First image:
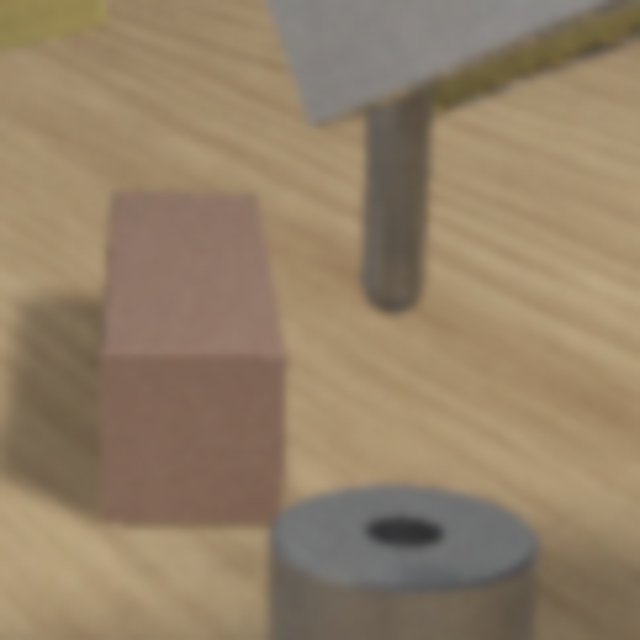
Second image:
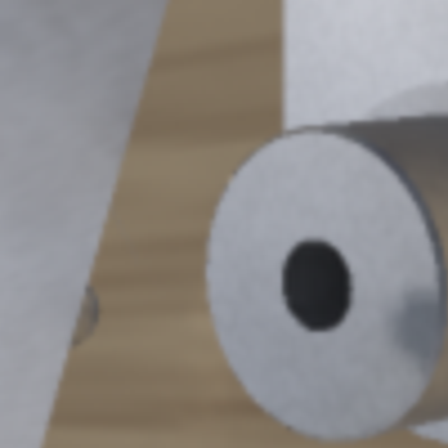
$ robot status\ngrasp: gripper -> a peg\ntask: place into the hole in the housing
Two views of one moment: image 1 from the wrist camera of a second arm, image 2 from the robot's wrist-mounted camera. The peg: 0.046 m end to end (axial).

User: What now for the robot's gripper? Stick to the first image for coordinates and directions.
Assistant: Move the peg 2 mm to the right and 4 mm nearer to the camera. Then slide it straight in.
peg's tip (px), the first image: (391, 312)
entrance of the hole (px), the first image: (404, 532)
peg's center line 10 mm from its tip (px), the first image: (397, 169)
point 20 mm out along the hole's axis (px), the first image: (418, 257)
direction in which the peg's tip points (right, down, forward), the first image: [-0.04, 0.91, 0.42]
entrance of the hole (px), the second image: (316, 285)
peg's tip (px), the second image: (88, 306)
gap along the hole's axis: 15 mm
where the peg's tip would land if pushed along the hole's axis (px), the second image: (266, 278)
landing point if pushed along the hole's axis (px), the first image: (382, 511)

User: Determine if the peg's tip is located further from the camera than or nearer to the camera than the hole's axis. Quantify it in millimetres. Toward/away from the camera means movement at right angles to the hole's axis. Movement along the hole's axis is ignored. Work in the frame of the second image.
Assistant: further, 4 mm

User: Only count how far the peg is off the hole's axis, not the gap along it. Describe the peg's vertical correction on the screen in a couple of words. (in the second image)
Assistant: Move it down

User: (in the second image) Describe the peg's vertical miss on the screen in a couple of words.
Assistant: Too far up
